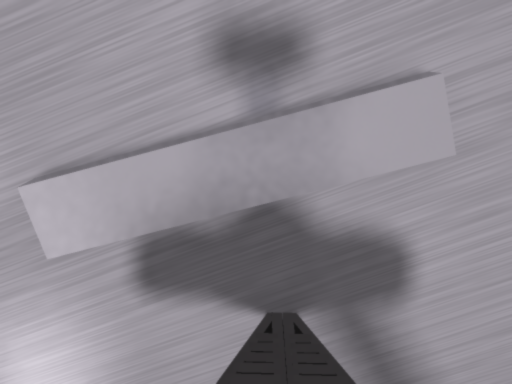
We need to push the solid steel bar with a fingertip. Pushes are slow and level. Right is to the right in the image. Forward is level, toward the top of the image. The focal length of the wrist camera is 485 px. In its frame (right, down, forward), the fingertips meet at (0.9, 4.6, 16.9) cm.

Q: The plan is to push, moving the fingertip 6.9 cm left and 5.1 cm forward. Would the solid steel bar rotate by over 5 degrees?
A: Yes

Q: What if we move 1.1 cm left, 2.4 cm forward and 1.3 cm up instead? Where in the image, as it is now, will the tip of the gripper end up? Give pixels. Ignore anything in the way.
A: (247, 275)

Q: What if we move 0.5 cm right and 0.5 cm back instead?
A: (296, 336)

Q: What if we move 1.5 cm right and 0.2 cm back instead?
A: (324, 327)

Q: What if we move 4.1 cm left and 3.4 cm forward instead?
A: (159, 231)
